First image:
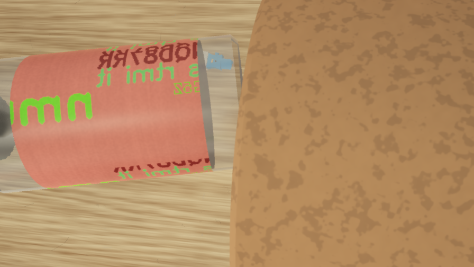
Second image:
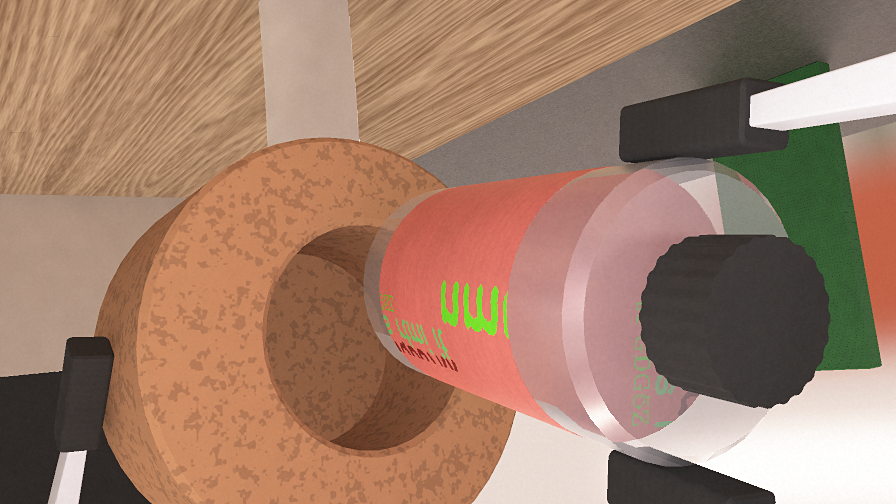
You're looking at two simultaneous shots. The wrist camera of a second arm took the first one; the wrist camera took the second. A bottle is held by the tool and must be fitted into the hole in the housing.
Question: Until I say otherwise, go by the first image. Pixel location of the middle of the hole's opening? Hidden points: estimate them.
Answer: x=269, y=146
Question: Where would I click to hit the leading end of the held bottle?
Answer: x=243, y=101
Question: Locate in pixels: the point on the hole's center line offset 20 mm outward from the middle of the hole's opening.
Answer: x=206, y=142
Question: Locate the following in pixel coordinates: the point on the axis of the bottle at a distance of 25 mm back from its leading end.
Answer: x=169, y=109
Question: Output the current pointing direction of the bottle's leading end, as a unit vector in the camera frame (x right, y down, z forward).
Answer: [0.99, -0.10, 0.00]
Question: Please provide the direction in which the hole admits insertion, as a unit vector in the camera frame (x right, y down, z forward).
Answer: [0.98, 0.07, -0.21]
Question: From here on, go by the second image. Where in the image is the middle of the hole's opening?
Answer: x=375, y=334
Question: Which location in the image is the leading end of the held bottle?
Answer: x=449, y=282
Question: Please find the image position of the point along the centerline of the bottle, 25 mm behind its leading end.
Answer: x=501, y=288
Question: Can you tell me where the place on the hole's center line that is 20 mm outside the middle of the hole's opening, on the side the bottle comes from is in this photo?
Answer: x=423, y=325
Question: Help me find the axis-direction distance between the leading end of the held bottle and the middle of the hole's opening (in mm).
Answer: 11
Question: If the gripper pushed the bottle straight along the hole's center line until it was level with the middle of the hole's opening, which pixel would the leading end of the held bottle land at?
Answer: x=422, y=289
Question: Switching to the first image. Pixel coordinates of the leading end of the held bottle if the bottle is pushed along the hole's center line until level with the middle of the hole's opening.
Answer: x=277, y=103
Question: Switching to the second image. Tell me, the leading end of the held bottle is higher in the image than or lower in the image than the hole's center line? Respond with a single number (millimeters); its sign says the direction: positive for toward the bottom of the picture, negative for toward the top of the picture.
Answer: -8
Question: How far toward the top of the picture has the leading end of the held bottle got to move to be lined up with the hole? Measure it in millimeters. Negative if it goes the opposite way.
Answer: -8
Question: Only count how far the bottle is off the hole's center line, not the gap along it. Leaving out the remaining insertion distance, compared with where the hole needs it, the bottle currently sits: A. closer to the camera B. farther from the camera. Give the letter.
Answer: B
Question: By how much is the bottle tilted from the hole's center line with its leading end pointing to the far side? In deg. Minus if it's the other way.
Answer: 12
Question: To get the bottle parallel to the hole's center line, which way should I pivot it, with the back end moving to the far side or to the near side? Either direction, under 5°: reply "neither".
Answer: Far side
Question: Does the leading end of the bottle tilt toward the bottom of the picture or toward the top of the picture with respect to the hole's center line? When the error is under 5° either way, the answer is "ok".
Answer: Up
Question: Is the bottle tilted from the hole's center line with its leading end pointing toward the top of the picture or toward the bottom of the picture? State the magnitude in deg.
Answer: 10° up
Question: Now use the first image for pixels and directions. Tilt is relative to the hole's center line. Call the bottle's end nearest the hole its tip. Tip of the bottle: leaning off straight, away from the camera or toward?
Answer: Away
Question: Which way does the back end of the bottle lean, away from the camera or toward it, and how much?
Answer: Toward the camera, 12 degrees.
